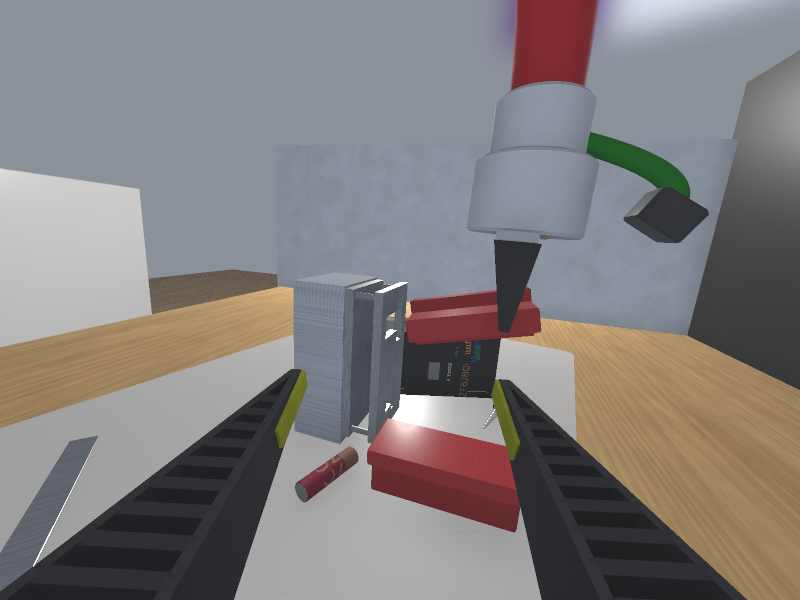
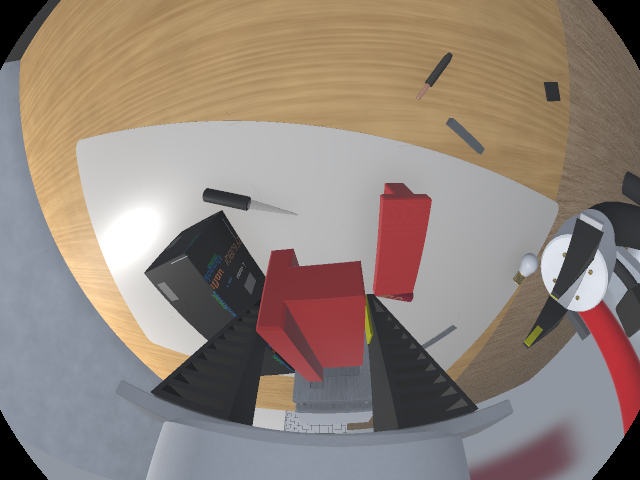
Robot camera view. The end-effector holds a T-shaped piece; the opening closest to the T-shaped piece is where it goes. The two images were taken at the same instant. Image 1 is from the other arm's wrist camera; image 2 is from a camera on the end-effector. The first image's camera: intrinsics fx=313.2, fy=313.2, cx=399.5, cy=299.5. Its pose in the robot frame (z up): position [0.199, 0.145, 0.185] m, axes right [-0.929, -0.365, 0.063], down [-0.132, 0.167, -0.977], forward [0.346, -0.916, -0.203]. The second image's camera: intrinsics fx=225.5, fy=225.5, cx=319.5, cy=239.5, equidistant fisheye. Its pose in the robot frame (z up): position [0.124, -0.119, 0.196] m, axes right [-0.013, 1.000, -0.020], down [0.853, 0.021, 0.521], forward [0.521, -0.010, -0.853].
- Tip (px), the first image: (410, 325)
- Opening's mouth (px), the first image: (394, 322)
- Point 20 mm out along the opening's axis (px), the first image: (416, 326)
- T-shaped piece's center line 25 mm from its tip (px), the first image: (439, 323)
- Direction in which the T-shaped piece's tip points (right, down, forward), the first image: [-0.97, 0.11, 0.23]
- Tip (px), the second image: (335, 356)
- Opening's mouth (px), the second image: (336, 365)
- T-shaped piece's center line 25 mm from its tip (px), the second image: (332, 346)
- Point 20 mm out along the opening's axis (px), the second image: (336, 353)
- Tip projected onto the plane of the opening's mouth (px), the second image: (335, 364)
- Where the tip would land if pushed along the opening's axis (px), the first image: (394, 323)

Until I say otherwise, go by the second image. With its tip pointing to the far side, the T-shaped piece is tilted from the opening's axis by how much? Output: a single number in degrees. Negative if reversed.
13

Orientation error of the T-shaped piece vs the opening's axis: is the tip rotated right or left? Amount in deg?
5° right

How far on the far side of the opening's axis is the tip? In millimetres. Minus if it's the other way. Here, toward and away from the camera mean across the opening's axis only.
0.7

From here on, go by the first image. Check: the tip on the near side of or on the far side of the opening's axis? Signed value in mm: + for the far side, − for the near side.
0.9
